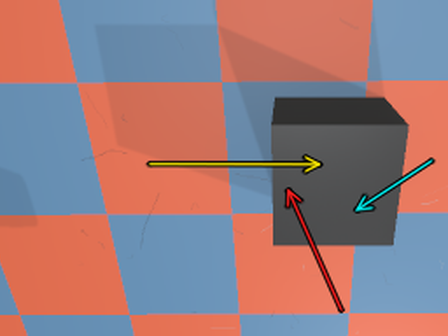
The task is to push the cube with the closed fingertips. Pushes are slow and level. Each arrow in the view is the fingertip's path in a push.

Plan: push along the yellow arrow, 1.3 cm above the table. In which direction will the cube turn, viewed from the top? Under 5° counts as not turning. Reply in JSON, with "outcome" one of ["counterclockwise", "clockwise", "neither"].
{"outcome": "neither"}
